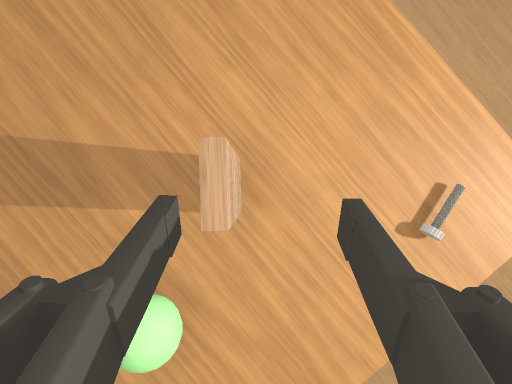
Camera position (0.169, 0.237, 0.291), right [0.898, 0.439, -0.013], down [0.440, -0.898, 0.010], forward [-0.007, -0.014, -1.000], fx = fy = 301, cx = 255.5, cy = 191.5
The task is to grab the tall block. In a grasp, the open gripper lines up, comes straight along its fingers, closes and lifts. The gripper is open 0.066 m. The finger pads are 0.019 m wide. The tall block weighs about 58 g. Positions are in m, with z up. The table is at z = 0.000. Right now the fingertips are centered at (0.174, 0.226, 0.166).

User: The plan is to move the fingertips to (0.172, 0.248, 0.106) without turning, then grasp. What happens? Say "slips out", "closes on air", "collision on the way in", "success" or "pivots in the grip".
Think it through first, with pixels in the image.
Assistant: Open fingertips: (217, 173) and (325, 175)
Their height above the table: 0.106 m
Way in: a finger hits the tall block at (212, 204).
Answer: collision on the way in
